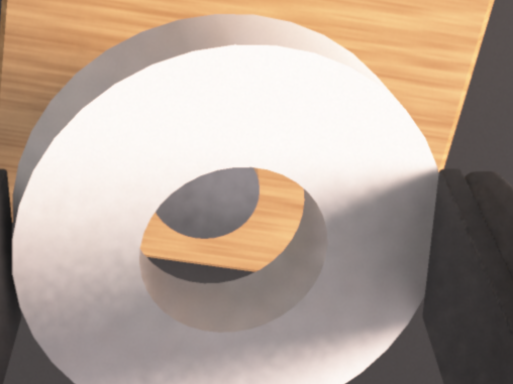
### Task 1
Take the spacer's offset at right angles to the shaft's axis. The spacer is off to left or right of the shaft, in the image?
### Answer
Right

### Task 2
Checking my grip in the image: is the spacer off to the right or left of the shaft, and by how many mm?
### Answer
Right, 1.4 mm

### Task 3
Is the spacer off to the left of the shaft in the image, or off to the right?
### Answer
It's off to the right.

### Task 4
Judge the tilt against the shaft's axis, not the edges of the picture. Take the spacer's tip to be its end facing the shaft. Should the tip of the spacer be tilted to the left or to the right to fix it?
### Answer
The tip should be tilted to the right.
